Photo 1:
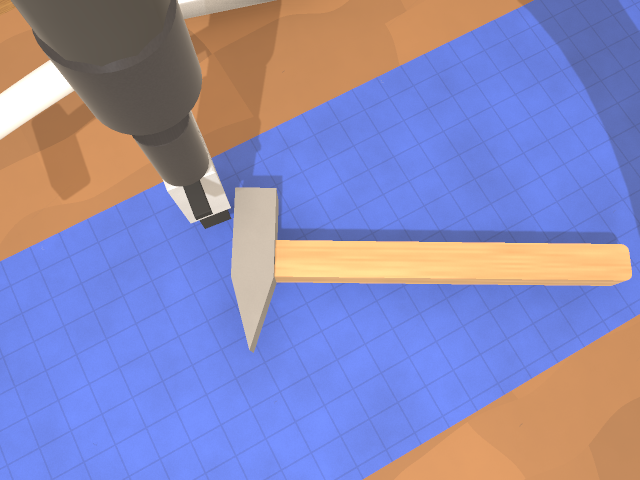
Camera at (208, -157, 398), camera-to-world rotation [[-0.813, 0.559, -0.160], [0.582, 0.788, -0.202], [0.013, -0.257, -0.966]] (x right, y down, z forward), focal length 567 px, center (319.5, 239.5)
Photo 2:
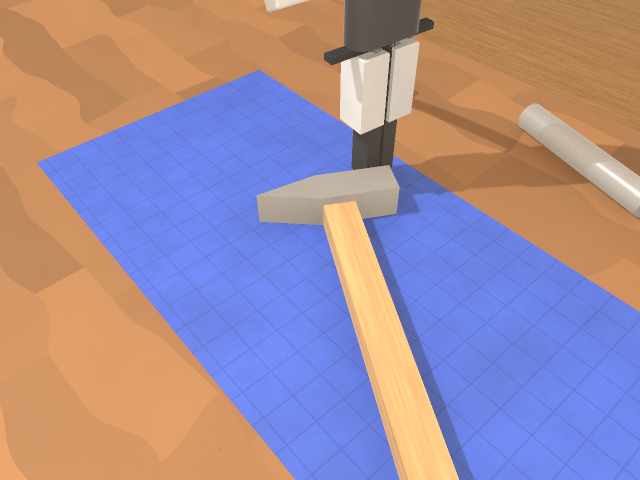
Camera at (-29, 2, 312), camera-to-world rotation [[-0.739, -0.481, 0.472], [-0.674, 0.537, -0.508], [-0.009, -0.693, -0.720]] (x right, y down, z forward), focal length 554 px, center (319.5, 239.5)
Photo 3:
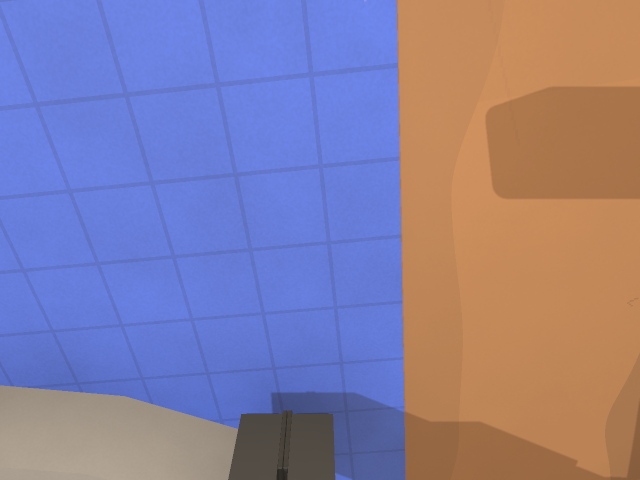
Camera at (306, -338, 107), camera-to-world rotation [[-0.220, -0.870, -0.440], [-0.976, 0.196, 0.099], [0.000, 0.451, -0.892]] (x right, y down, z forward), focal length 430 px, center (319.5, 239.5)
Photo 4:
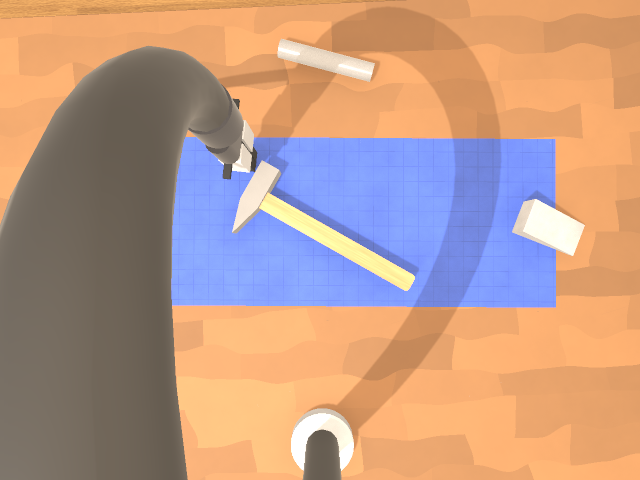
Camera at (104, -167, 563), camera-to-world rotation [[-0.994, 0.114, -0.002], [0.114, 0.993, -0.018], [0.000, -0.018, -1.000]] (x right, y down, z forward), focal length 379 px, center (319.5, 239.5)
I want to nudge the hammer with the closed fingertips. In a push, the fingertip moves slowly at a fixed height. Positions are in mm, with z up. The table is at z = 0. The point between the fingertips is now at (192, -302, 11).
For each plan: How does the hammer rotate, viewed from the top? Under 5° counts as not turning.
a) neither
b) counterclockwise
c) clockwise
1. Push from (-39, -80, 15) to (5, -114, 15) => a
